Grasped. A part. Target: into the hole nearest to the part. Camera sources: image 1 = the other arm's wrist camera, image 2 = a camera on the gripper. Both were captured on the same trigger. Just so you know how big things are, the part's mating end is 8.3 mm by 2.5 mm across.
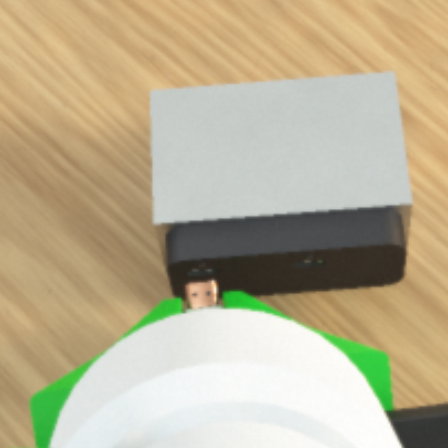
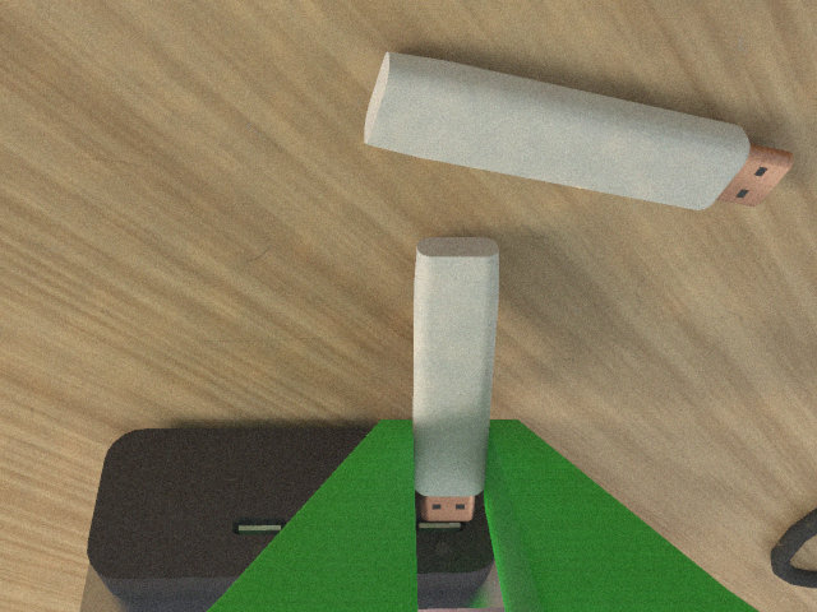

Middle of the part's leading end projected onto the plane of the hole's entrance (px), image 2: x=445, y=523
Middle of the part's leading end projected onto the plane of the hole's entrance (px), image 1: x=199, y=272
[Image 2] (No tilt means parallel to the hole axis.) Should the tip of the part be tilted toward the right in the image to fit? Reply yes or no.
no
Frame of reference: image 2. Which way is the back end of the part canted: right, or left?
It's canted left.
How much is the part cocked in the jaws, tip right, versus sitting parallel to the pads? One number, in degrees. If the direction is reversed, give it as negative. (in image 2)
0
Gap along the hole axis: 2.8 mm
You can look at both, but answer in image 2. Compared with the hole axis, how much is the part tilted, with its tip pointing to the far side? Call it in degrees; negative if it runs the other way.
-19
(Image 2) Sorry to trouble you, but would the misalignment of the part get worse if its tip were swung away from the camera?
No
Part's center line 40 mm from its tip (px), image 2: x=455, y=303
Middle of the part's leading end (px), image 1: x=200, y=282
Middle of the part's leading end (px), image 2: x=447, y=515
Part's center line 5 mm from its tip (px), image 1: x=202, y=300
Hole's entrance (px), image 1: x=203, y=272
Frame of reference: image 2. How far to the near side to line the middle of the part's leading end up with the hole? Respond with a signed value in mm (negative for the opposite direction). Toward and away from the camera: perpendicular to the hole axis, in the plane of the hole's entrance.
+0.3
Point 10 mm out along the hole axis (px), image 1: x=204, y=306
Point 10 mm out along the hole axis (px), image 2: x=446, y=497
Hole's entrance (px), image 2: x=440, y=523
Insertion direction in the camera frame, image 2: [-0.06, 0.61, 0.79]
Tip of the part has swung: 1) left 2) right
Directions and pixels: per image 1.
1
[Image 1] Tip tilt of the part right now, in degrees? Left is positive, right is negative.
+4°
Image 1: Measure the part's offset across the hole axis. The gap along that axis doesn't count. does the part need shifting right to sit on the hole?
yes
